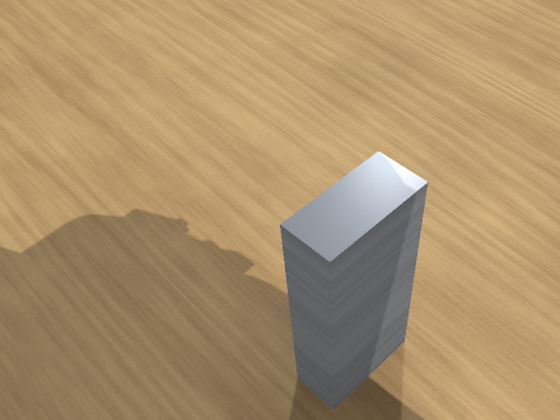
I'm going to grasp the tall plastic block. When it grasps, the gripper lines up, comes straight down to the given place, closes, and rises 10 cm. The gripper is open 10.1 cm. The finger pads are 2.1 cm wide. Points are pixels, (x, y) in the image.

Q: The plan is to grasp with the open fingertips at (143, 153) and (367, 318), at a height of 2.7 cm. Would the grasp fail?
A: Yes
